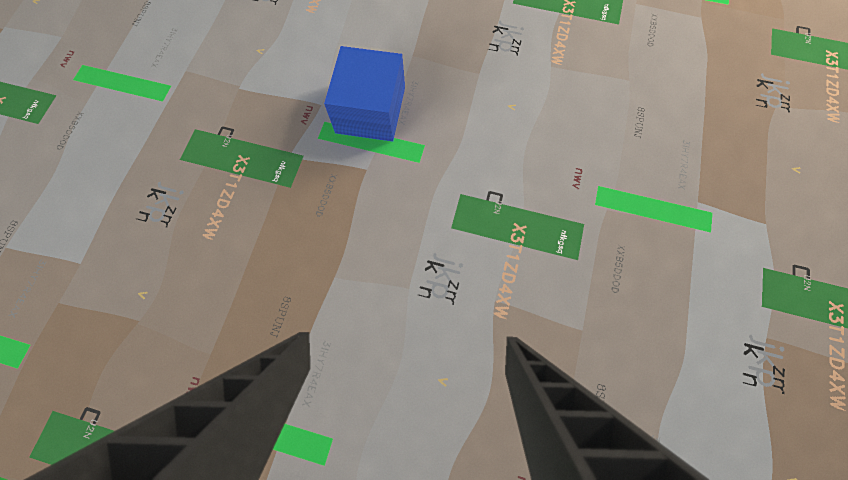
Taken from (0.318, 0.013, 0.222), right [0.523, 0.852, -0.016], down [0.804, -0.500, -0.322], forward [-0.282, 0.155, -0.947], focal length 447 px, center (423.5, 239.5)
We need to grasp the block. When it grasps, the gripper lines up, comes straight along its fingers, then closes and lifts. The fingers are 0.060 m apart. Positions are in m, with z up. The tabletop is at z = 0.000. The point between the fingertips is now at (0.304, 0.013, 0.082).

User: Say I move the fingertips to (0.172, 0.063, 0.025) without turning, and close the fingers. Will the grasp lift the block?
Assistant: Yes

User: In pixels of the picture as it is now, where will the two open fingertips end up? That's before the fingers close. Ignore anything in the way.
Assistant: (309, 90) and (423, 91)

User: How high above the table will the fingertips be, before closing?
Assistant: 0.025 m

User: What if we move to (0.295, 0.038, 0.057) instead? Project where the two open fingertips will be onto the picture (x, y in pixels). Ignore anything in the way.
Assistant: (374, 297) and (535, 301)

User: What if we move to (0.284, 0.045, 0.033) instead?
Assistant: (384, 278) and (522, 281)

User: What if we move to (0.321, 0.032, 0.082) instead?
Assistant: (389, 363) and (588, 368)

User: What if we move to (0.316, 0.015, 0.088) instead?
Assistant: (327, 380) and (538, 385)
